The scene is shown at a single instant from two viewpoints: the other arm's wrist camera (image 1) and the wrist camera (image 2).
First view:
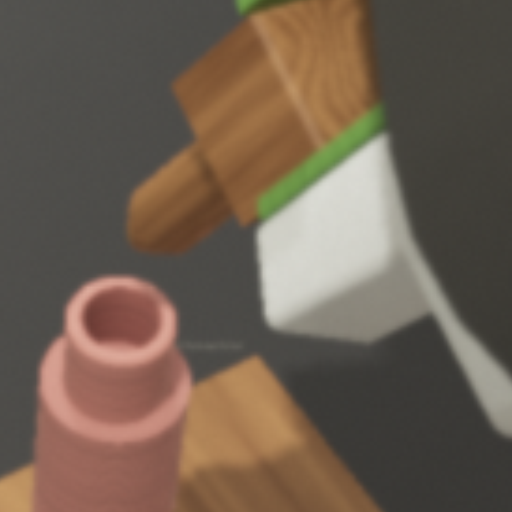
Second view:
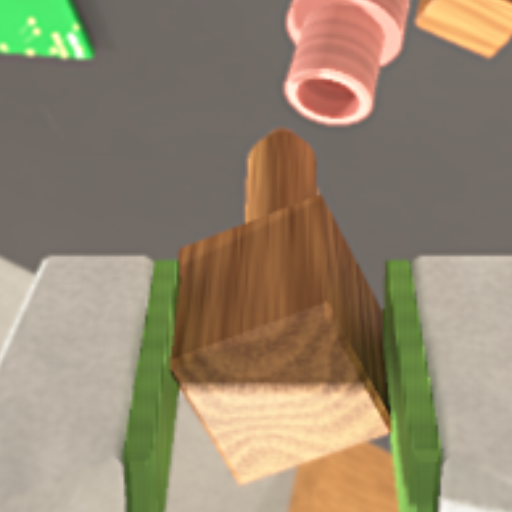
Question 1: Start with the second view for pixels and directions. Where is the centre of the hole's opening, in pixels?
[327, 98]
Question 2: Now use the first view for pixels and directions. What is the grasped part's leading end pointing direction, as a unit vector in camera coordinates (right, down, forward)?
[-0.40, 0.38, 0.83]
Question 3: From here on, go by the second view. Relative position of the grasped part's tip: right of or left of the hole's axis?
Left
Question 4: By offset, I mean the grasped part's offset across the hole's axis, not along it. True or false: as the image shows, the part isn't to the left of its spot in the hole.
False
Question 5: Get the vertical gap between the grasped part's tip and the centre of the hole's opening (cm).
0.77 cm
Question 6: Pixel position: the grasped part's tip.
[282, 140]
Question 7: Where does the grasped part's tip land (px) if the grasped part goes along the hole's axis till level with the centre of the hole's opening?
[297, 84]
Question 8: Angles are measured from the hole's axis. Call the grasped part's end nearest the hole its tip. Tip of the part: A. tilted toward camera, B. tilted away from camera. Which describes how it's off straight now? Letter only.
B
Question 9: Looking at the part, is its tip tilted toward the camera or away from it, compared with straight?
away
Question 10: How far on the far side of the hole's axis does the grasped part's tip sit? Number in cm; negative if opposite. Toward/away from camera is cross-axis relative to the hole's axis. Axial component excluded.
-0.12
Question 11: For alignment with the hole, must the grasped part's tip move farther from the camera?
Yes
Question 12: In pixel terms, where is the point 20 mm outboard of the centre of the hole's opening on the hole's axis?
[289, 257]
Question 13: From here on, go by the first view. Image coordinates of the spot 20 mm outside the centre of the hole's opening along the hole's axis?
[135, 185]
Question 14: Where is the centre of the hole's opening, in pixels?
[121, 318]
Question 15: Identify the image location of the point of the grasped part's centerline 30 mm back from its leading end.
[312, 98]
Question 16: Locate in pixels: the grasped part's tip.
[142, 236]
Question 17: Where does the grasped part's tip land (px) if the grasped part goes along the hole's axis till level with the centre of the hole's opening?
[136, 286]
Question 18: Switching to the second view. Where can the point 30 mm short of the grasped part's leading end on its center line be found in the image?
[282, 341]
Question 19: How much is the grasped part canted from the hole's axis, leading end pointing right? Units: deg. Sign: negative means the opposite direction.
-9
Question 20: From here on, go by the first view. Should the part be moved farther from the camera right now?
No
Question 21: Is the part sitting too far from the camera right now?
Yes
